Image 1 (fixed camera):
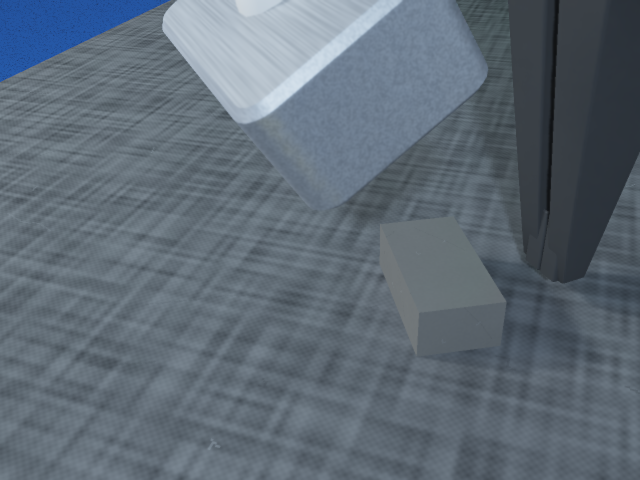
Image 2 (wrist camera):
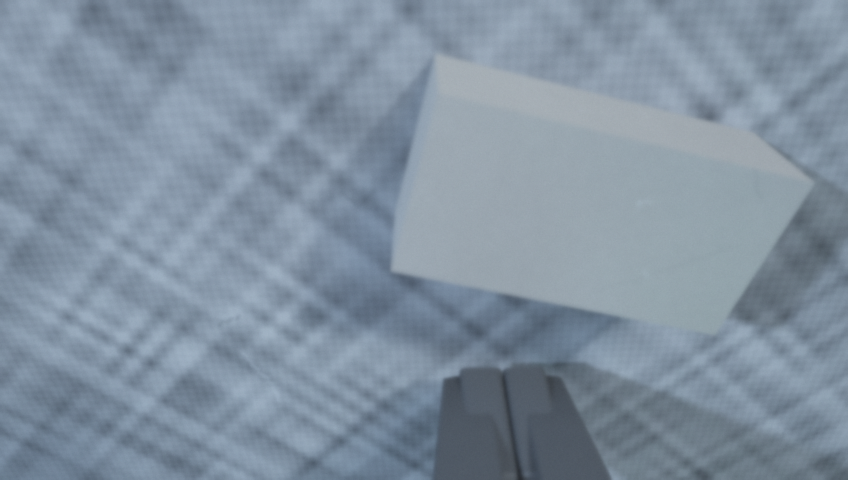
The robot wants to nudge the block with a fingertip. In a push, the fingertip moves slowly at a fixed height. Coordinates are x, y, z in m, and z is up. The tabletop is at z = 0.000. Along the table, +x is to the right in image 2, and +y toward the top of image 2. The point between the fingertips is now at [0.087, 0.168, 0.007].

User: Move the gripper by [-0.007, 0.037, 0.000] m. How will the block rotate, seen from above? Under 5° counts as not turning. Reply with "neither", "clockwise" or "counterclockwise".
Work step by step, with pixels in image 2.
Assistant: The push goes from [500, 388] to [463, 178].
In image 2, it goes mostly up.
The center of mass is at [579, 199].
The push's line passes left of the center of mass.
Pushing up, left of the center of mass, turns it clockwise.
Answer: clockwise

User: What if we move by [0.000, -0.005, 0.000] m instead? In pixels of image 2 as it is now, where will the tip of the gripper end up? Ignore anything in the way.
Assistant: [497, 412]
